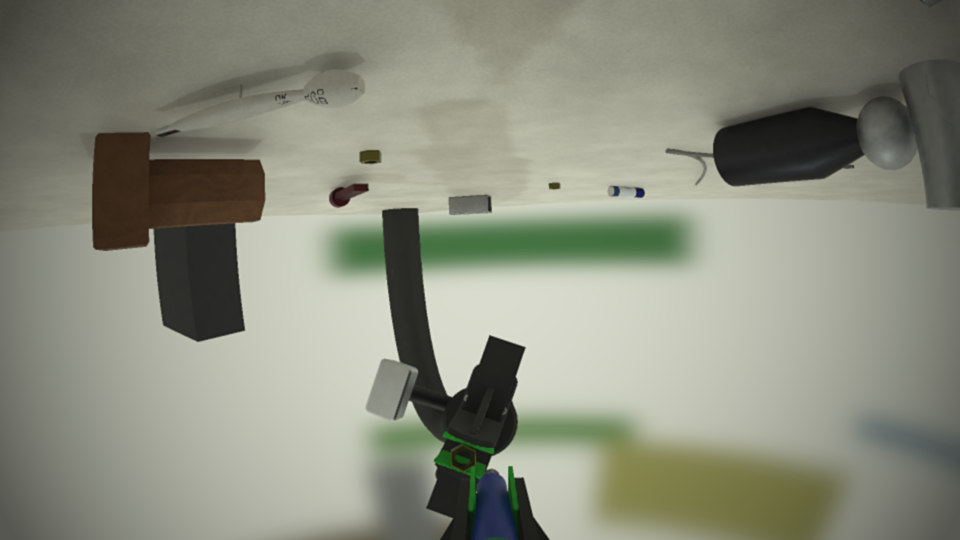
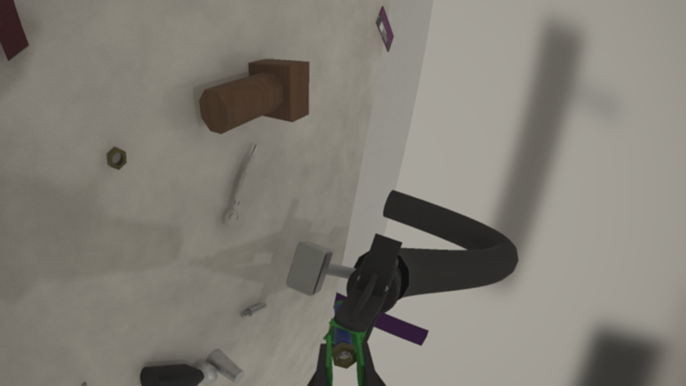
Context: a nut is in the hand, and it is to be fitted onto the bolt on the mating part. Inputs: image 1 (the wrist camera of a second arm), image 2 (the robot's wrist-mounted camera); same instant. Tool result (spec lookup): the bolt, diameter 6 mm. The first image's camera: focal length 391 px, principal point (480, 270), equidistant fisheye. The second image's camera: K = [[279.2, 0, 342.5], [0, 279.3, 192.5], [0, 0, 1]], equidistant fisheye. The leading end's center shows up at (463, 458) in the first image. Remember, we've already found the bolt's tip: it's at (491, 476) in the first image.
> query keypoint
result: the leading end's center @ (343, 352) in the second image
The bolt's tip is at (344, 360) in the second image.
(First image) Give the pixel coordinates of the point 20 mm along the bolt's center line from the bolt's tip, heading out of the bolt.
(490, 464)
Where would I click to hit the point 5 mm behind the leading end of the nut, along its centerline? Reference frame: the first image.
(463, 456)
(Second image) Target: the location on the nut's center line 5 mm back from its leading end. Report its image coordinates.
(344, 357)
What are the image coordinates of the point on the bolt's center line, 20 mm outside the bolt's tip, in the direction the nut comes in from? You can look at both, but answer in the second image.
(345, 384)
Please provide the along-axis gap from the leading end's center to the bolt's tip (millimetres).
12.0
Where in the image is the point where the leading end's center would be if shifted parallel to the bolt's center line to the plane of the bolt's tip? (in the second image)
(342, 340)
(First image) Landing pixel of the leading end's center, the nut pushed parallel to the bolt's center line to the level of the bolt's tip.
(461, 465)
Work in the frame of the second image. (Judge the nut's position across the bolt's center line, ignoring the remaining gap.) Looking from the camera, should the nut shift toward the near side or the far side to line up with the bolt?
Far side
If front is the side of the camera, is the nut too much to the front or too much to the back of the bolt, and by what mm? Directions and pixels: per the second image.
Too much to the front, 11.5 mm.
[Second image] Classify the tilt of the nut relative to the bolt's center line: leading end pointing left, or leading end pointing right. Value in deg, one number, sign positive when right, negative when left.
-1
